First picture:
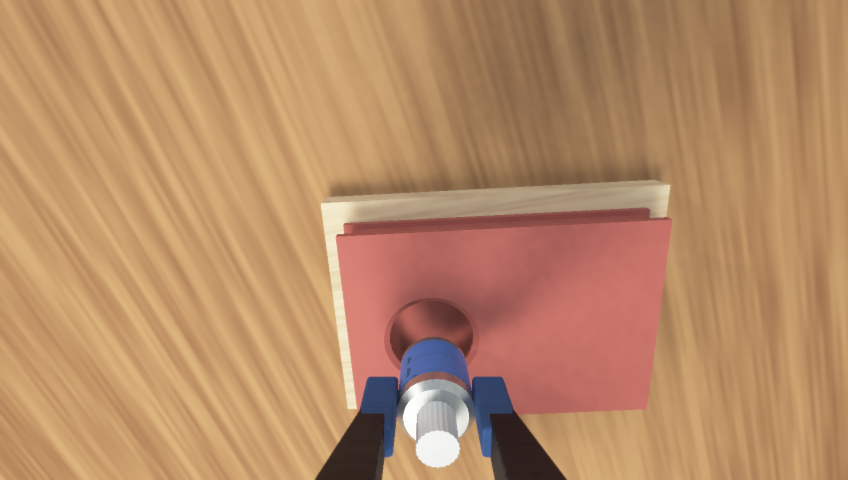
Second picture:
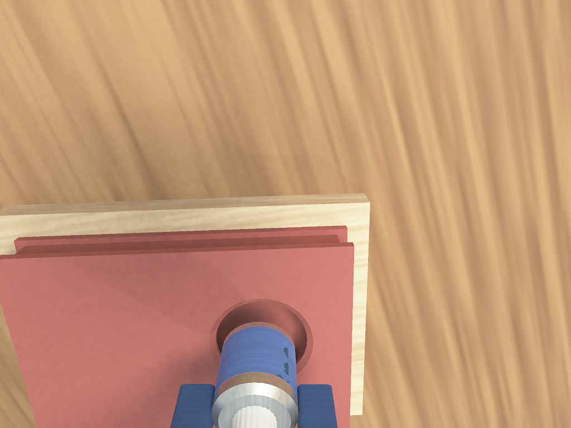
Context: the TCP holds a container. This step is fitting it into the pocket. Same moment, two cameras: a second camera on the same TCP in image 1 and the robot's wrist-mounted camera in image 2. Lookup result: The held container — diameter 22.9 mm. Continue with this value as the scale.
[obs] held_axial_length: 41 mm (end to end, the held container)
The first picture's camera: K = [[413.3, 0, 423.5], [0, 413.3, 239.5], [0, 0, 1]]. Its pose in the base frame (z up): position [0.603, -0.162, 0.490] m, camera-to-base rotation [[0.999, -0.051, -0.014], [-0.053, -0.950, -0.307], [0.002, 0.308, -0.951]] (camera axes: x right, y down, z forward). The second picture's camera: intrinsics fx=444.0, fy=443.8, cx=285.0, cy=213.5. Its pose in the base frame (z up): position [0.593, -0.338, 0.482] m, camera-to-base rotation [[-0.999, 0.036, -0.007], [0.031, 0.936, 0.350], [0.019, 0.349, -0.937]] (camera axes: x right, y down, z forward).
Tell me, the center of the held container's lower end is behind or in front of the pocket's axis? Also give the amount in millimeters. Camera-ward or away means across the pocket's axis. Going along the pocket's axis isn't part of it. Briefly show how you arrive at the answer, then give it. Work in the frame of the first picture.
The first picture: leading end at (433, 363), pocket at (431, 340)
The second picture: leading end at (259, 347), pocket at (261, 344)
Let g be the gap along the axis, d the offset away from the first picture's camera, and s the offset to the right in the first picture
s ≈ 0.3 mm
In the first picture it looks 7.6 mm out along the axis: 0.53 g + 0.85 d = 7.6
In the second picture it looks 1.0 mm out along the axis: 0.6 g - 0.8 d + 0.06 s = 1.0
Solving: g = 7.4 mm, d = 4.3 mm
=> Behind, 4.3 mm
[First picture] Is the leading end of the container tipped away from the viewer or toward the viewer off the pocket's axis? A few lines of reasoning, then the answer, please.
Leading end at (433, 363)
30 mm back along its center line: (436, 420)
If it were straight, that would be at (436, 424)
The difference has a component of 4.3 px toward the viewer
At about 2.85 px/mm, that's 4.3 / 2.85 = 1.5 mm
Its rear end leans asin(1.5 / 30) = 3° that way, so its leading end points away from the viewer
=> Away
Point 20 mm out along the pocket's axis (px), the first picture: (432, 374)
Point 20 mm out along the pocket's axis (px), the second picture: (259, 386)
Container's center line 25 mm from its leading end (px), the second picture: (255, 410)
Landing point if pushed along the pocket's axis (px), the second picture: (259, 333)
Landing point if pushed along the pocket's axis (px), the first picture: (432, 351)
